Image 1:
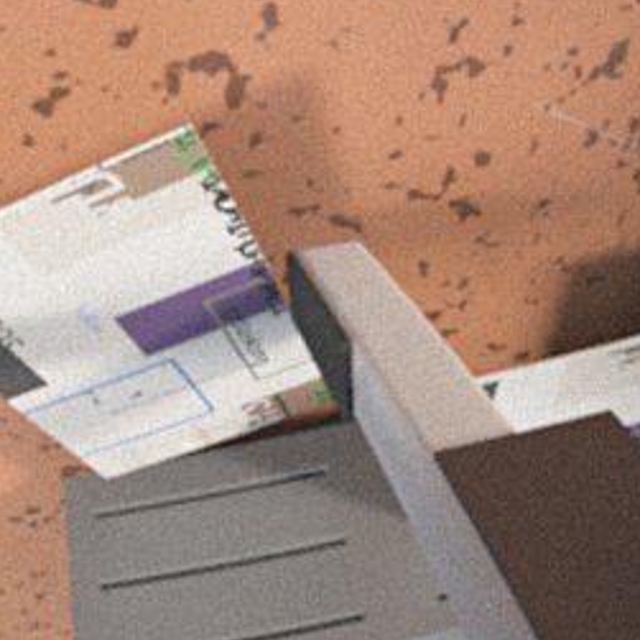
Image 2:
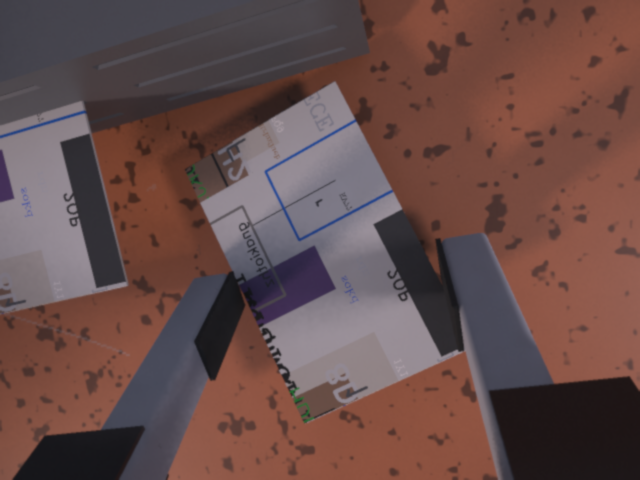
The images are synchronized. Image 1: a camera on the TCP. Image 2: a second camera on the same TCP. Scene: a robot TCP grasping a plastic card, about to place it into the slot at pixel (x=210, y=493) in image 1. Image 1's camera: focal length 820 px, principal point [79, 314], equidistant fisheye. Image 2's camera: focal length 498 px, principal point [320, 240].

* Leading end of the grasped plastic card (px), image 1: [217, 439]
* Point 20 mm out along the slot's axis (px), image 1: [201, 448]
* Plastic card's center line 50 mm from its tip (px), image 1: [121, 330]
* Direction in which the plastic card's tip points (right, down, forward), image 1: [0.46, 0.49, 0.74]
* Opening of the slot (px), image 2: [253, 74]
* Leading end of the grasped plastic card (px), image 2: [257, 126]
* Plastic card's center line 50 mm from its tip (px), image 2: [330, 273]
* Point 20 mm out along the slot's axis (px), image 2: [269, 141]
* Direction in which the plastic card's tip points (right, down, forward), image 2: [-0.44, -0.89, 0.12]
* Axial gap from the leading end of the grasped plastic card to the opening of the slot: 13.8 mm
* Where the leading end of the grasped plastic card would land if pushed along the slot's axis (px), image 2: [247, 82]
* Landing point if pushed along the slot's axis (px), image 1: [222, 471]

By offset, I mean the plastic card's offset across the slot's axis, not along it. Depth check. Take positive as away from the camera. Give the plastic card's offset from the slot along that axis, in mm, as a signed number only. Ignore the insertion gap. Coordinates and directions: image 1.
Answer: +5.2

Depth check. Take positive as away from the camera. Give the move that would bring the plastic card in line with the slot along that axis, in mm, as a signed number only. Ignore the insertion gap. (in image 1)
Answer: -5.2

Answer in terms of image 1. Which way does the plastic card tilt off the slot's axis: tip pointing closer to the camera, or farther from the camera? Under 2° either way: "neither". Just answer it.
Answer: Farther

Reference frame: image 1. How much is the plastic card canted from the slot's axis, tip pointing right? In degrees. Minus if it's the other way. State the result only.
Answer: 15

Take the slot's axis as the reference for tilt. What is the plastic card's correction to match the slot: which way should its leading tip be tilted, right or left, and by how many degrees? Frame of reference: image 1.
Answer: Left, 15 degrees
